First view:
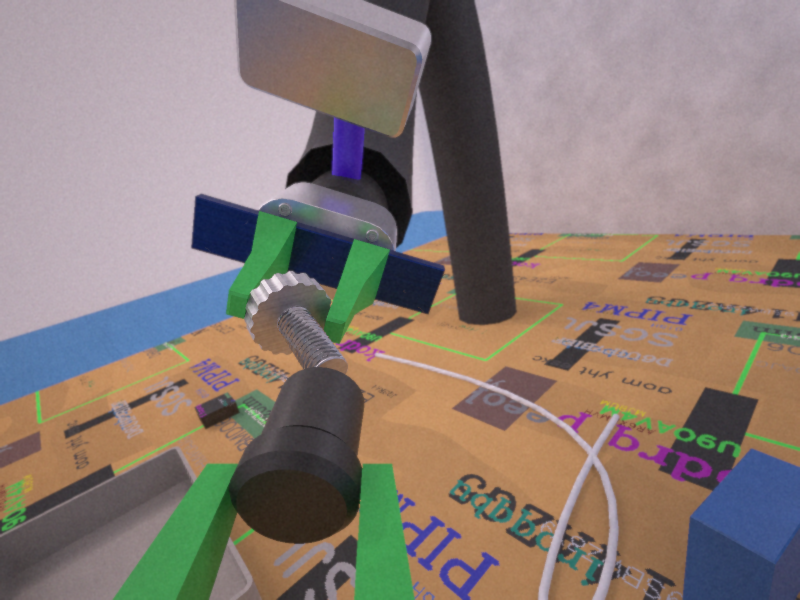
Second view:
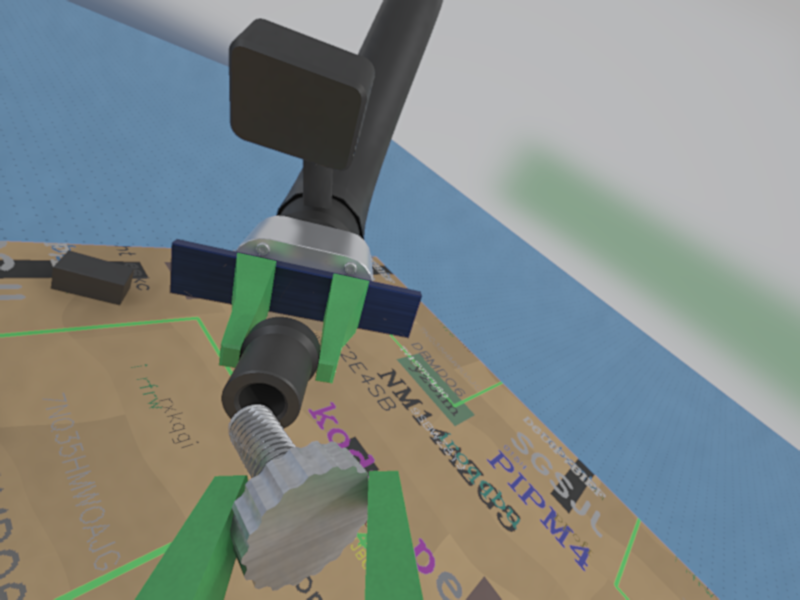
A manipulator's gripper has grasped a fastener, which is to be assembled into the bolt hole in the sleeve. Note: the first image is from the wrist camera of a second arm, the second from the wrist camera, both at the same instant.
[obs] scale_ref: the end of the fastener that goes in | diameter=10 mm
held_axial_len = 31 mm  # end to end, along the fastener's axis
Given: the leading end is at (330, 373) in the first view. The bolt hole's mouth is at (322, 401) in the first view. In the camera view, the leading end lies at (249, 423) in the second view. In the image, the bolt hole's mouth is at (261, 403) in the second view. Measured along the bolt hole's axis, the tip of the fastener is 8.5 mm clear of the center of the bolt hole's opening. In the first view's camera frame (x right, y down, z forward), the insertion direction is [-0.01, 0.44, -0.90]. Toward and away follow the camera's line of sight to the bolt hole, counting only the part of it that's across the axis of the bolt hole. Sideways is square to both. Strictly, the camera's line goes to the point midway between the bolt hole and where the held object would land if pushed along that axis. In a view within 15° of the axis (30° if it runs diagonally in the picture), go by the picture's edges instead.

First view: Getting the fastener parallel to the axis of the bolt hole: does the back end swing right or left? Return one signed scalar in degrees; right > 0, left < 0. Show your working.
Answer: Leading end at (330, 373)
30 mm back along its center line: (286, 310)
If it were straight, that would be at (346, 316)
The difference has a component of 58.1 px left
At about 3.39 px/mm, that's 58.1 / 3.39 = 17.1 mm
Its back end leans asin(17.1 / 30) = 35° that way, so its leading end points right
Final answer: +35
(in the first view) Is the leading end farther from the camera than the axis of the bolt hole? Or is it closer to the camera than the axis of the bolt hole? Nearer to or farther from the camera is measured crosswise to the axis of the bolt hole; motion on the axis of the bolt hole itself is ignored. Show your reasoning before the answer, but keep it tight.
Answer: The first view: leading end at (330, 373), bolt hole at (322, 401)
The second view: leading end at (249, 423), bolt hole at (261, 403)
Let g be the gap along the axis, d the offset away from the first view's camera, and s the offset to the right in the first view
s ≈ 0.0 mm
In the first view it looks 6.7 mm out along the axis: 0.65 g - 0.76 d = 6.7
In the second view it looks 4.6 mm out along the axis: 0.66 g + 0.68 d + 0.32 s = 4.6
Solving: g = 8.5 mm, d = -1.5 mm
Final answer: Closer
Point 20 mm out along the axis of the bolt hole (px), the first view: (336, 352)
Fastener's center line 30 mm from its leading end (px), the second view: (311, 521)
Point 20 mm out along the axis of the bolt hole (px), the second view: (234, 468)
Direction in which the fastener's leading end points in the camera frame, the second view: [-0.61, -0.36, 0.70]
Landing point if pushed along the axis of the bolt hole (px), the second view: (260, 399)
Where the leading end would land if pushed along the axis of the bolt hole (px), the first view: (324, 396)
